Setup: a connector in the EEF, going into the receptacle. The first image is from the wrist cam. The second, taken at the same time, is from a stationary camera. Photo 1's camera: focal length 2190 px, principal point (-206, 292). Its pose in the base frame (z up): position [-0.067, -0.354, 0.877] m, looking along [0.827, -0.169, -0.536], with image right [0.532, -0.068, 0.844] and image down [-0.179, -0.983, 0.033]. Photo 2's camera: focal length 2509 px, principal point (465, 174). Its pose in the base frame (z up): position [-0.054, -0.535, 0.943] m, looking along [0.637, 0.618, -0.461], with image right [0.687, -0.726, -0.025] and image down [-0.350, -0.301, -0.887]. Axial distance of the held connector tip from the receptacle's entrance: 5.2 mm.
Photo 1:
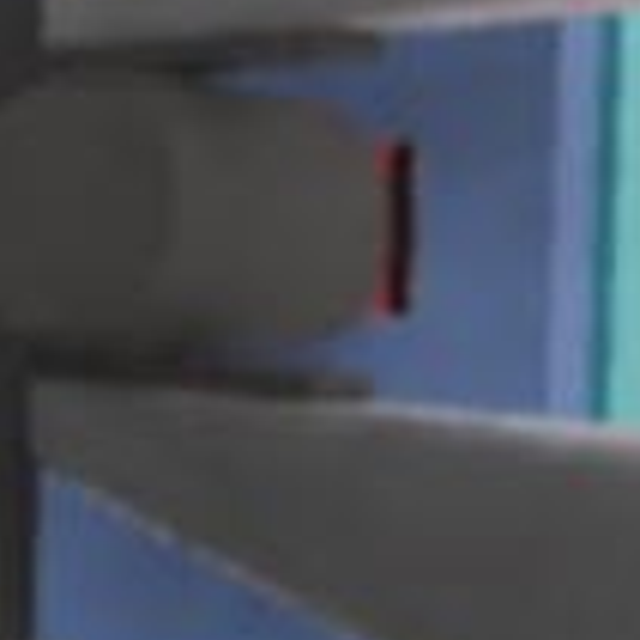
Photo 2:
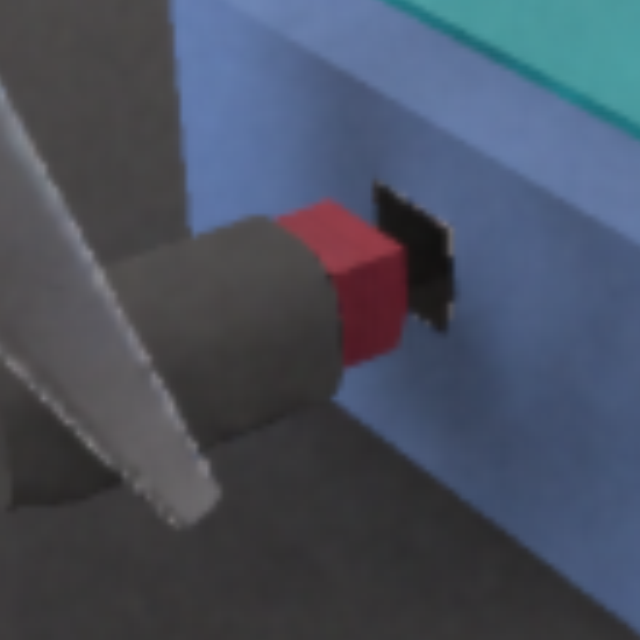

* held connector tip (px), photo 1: (310, 226)
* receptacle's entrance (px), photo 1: (333, 228)
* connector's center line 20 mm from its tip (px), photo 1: (211, 220)
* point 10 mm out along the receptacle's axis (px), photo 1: (288, 225)
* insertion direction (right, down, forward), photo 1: [0.54, 0.00, 0.84]
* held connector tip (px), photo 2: (371, 276)
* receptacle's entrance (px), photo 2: (414, 260)
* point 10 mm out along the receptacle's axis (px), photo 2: (330, 292)
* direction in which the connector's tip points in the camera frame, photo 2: [0.80, -0.29, 0.52]
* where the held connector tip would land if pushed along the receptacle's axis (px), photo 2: (414, 260)
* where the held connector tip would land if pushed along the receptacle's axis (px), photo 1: (333, 228)
